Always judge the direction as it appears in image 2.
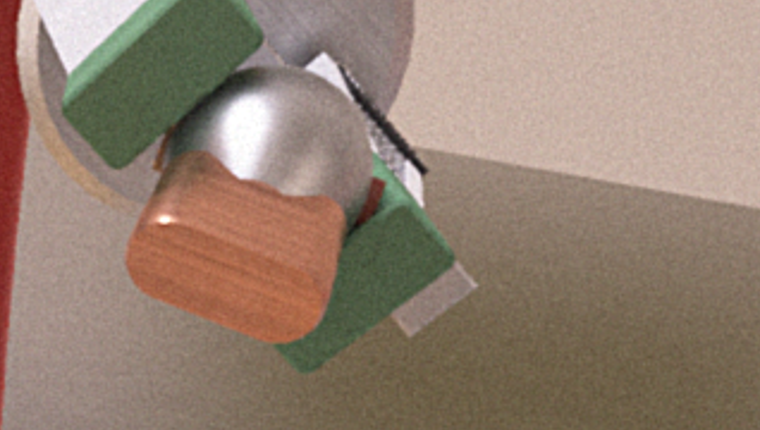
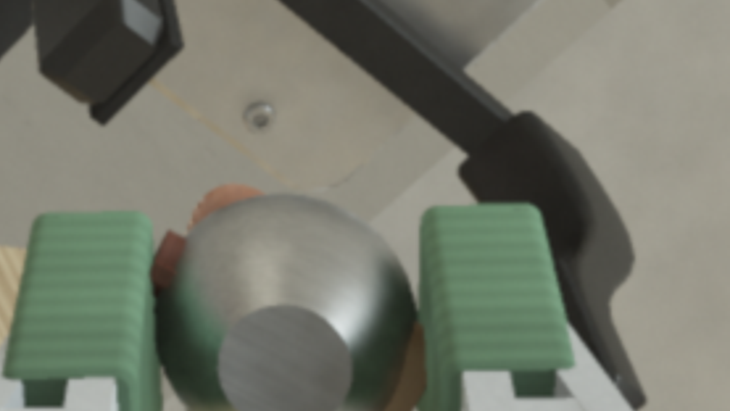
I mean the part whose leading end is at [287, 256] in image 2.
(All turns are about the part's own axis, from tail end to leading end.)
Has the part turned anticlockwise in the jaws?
no
